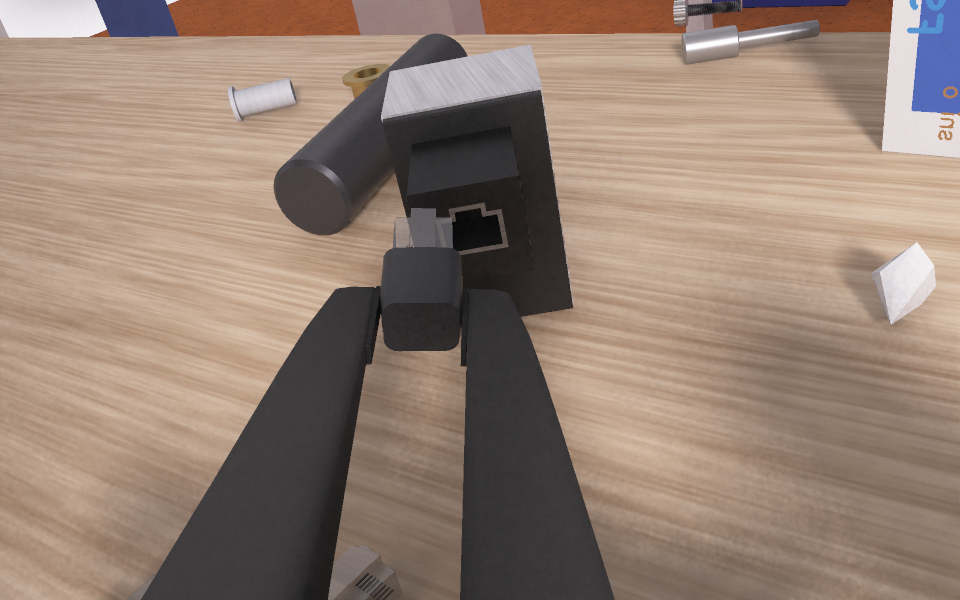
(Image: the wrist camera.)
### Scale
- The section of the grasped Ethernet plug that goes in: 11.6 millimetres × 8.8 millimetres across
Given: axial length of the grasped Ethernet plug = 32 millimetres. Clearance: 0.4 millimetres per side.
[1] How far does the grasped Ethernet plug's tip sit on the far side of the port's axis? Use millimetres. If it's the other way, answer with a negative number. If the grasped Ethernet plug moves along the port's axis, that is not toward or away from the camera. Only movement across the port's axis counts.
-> -5
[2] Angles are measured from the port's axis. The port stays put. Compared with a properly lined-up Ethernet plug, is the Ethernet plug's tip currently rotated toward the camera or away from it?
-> The tip is rotated 4° toward the camera.
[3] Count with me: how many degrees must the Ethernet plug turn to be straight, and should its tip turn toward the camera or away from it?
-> 4 degrees, away from the camera.
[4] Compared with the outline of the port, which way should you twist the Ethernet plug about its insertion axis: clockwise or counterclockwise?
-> Twist it counterclockwise.
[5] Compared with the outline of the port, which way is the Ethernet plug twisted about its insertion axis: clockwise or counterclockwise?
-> It's twisted clockwise.
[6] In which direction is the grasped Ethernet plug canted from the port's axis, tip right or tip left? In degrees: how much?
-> left, 1 degree
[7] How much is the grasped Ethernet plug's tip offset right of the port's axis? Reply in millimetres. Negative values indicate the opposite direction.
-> -10
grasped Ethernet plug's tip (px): (423, 230)
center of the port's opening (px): (472, 233)
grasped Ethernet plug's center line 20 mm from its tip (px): (422, 286)
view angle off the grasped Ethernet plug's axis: 32 degrees
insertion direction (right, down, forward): [-0.03, -0.54, 0.84]
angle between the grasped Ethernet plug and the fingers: 4 degrees
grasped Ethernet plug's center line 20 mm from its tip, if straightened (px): (420, 281)
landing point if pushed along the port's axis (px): (425, 211)
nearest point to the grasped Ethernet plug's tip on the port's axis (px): (473, 254)
